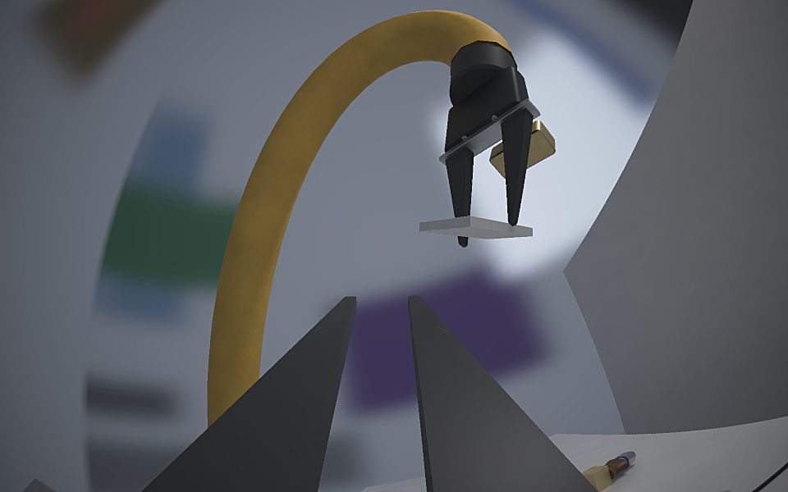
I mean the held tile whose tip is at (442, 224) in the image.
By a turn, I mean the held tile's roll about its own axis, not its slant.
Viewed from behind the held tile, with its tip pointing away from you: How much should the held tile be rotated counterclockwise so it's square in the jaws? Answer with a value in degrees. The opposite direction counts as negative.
-17
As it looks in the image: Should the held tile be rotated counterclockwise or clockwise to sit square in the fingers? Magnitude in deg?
Counterclockwise, 17 degrees
